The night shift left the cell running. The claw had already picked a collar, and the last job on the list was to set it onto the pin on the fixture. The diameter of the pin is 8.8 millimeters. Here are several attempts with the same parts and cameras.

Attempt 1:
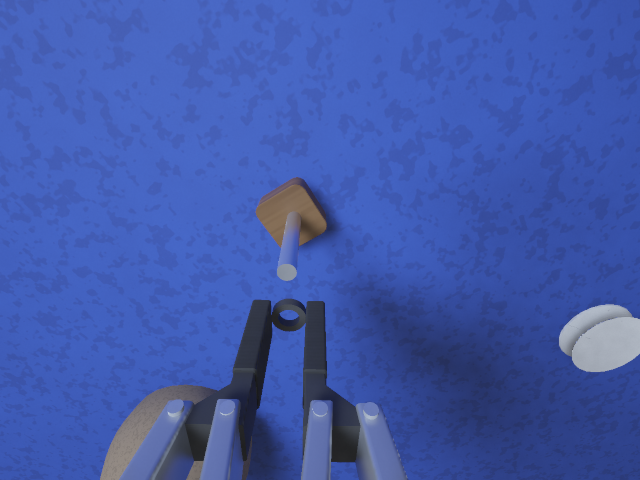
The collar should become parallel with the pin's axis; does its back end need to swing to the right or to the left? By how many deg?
Right, 1°

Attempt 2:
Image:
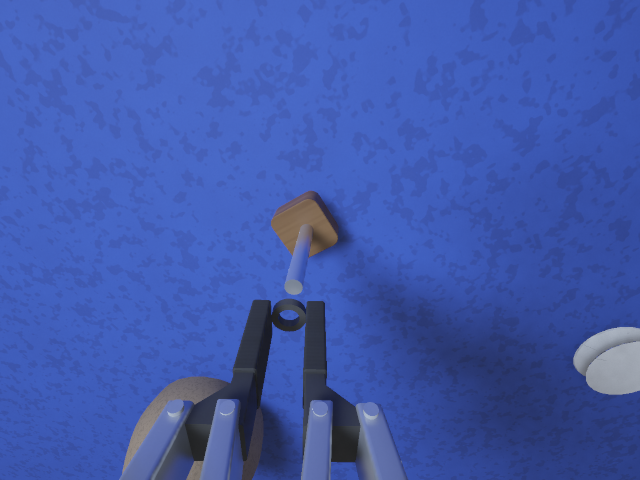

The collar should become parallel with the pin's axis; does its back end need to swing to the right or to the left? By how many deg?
Left, 4°

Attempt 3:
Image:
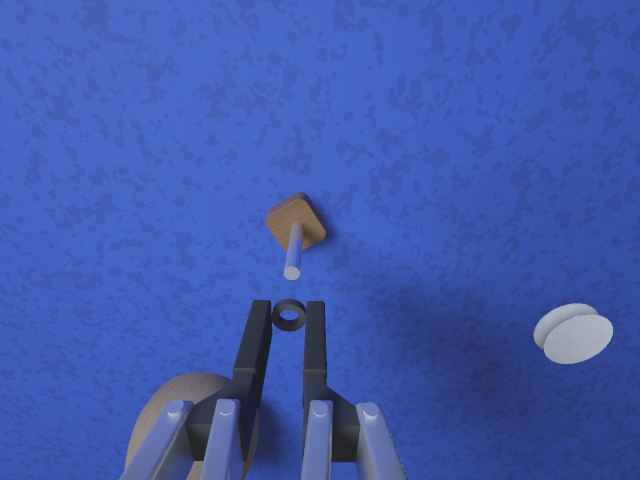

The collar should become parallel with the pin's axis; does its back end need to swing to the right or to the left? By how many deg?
0°

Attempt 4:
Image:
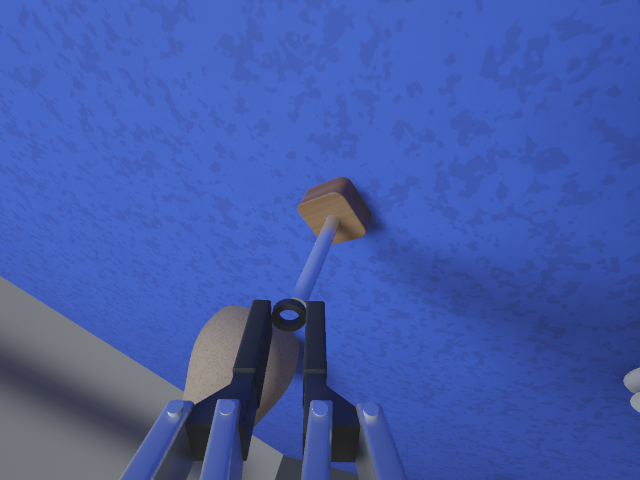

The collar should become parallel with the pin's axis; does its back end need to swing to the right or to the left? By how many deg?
Left, 11°

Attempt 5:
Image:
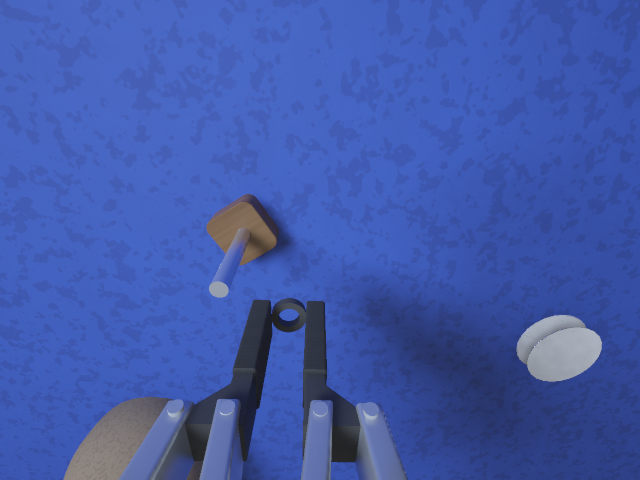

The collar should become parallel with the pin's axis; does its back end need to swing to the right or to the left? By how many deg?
Left, 3°
